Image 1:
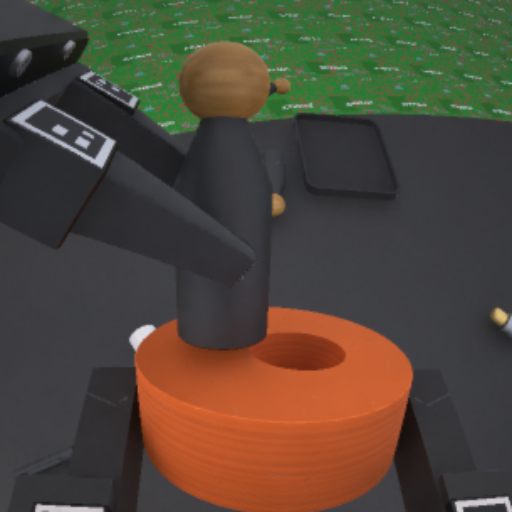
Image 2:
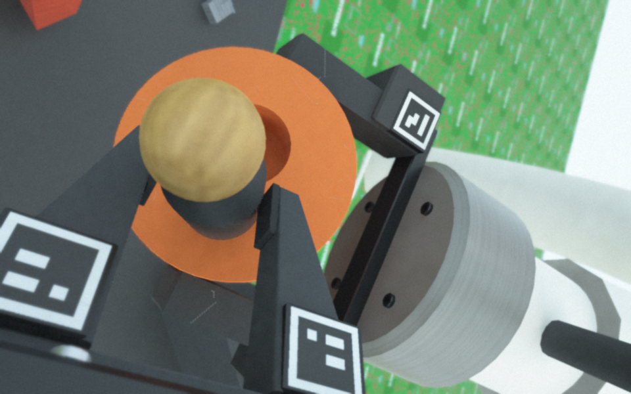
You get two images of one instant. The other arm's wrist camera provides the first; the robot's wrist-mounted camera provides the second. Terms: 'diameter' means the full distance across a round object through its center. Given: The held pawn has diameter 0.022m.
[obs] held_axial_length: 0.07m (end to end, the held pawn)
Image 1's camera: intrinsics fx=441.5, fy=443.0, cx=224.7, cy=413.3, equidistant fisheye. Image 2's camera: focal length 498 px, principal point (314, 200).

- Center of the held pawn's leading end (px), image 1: (222, 333)
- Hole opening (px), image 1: (297, 349)
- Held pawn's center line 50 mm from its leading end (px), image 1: (224, 124)
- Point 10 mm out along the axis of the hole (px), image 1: (300, 312)
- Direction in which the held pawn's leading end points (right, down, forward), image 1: [-0.01, 0.86, 0.52]
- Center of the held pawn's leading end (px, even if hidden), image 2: (222, 200)
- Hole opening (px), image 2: (249, 143)
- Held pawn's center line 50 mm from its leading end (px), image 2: (208, 155)
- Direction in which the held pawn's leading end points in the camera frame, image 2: [-0.13, 0.16, 0.98]
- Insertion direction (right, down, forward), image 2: [-0.13, 0.16, 0.98]
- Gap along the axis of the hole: 4.4 mm
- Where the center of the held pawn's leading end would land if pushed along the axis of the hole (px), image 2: (222, 203)
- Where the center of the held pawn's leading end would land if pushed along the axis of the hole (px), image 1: (222, 349)
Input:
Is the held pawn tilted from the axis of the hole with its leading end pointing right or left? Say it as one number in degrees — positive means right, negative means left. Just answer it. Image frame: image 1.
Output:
0
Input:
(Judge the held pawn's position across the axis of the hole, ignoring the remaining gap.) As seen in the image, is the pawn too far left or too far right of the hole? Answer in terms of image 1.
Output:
Too far left
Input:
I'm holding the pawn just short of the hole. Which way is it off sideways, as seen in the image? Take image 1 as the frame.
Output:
Left.
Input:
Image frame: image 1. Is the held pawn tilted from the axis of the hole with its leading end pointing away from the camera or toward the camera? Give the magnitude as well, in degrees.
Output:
0°
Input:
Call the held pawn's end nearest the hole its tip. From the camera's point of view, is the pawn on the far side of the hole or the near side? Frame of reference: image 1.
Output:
The near side
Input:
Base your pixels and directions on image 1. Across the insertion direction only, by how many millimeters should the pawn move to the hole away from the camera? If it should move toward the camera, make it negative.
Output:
+2.7 mm
